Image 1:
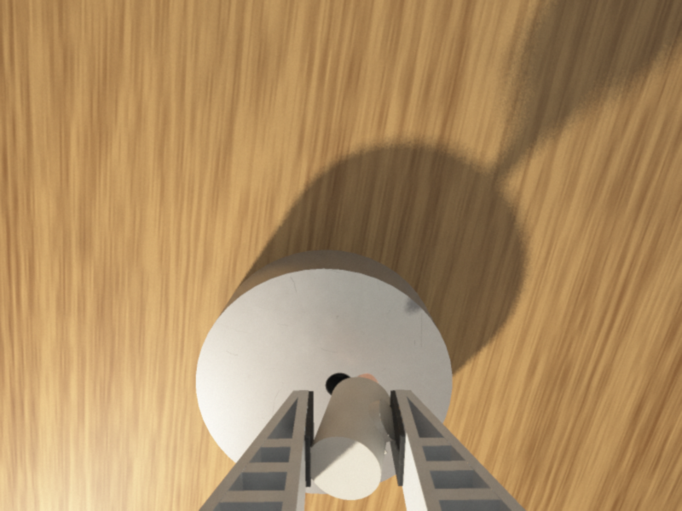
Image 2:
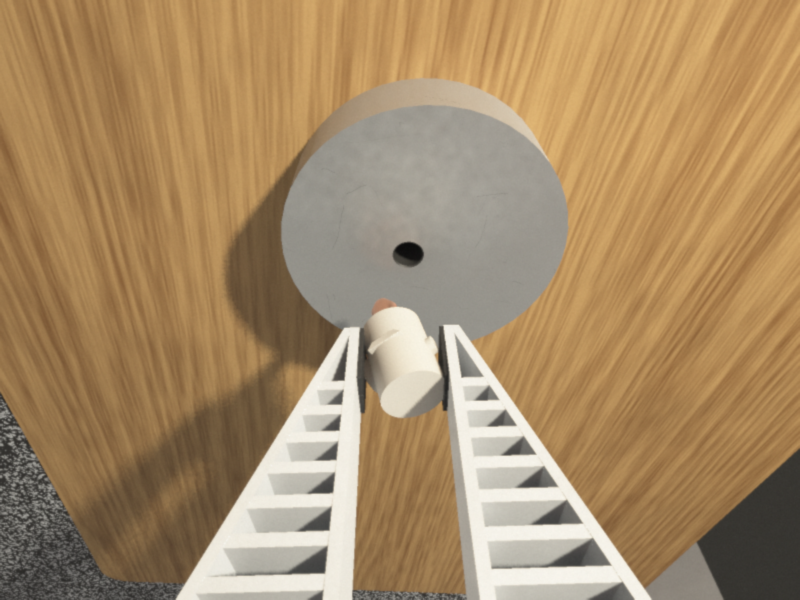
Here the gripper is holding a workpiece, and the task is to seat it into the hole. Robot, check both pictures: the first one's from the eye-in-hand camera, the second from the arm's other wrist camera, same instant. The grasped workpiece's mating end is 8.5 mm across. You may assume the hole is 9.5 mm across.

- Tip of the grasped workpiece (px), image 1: (367, 380)
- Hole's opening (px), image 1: (339, 385)
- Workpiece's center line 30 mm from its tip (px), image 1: (350, 442)
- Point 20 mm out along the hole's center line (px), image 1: (340, 421)
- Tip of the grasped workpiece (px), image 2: (382, 304)
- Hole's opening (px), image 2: (408, 254)
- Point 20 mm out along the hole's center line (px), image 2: (410, 292)
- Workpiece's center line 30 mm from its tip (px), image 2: (405, 370)
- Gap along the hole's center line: 12.8 mm
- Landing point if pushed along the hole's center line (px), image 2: (382, 280)
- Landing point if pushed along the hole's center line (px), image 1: (365, 360)
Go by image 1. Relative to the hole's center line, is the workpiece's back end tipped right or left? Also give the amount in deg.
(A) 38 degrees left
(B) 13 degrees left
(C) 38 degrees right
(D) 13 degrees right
B
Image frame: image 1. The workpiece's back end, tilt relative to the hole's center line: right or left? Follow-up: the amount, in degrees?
Left, 13 degrees
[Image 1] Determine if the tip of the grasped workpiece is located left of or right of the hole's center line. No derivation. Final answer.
Right
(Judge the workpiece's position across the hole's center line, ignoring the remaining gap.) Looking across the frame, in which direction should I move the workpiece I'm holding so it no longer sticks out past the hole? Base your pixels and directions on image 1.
To the left.
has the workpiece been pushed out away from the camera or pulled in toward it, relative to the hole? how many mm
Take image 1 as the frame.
pulled in toward the camera, 9.4 mm
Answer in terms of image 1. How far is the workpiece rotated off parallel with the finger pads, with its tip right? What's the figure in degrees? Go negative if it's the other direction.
13
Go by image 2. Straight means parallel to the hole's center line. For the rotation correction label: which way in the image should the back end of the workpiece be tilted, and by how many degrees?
Left, 13°
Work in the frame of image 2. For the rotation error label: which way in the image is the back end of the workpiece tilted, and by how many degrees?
Right, 13°
